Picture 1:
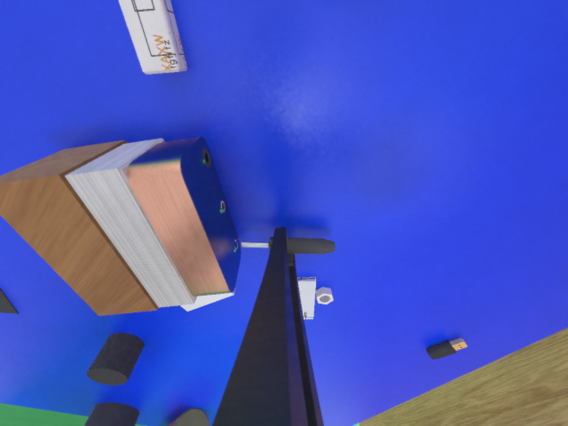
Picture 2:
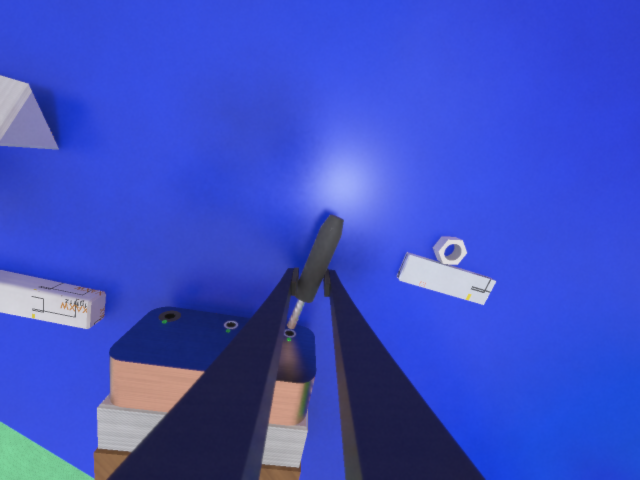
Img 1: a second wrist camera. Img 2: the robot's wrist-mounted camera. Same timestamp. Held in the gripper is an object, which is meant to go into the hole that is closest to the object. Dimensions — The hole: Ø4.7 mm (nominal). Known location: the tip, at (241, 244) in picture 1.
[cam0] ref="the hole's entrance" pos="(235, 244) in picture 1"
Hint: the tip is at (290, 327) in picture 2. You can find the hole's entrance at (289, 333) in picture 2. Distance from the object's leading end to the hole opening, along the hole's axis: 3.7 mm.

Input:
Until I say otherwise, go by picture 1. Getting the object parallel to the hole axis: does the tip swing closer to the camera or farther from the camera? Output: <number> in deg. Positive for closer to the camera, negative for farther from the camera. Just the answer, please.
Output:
-7

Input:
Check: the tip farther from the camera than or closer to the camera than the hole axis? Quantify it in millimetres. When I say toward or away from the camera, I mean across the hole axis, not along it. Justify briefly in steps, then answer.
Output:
Picture 1: tip at (241, 244), hole at (235, 244)
Picture 2: tip at (290, 327), hole at (289, 333)
Let g be the gap along the axis, d the offset away from picture 1's camera, and s the offset downward in picture 1
s ≈ 0.1 mm
In picture 1 it looks 3.5 mm out along the axis: 0.96 g + 0.28 d = 3.5
In picture 2 it looks -0.1 mm across the axis (right is positive): 0.6 d + 0.8 s = -0.1
Solving: g = 3.7 mm, d = -0.3 mm
Answer: 0.3 mm closer

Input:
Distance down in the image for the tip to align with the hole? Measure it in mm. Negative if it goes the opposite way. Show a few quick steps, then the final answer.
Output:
Tip at (241, 244), hole at (235, 244)
Gap along the axis ≈ 3.7 mm
Pushed straight in, it lands at (235, 244)
Its miss has a component of 0.1 px down in the image
Scale that way ≈ 1.57 px/mm
Offset = 0.1 / 1.57 = 0.1 mm
Answer: -0.1

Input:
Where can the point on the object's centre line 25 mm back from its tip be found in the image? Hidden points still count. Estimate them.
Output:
(280, 245)

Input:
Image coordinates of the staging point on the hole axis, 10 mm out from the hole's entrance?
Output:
(251, 242)

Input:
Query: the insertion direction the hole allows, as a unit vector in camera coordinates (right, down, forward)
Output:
[-0.99, 0.12, 0.07]

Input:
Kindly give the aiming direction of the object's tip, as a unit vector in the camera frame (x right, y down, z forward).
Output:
[-1.00, -0.03, -0.04]

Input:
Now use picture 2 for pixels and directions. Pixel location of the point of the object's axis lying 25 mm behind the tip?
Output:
(308, 284)

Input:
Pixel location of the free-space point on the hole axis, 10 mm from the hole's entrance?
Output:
(292, 315)

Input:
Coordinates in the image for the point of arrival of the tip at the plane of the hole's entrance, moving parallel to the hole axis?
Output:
(289, 333)

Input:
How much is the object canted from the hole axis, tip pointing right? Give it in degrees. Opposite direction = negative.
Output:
-11

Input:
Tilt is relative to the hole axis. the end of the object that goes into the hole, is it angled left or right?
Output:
left
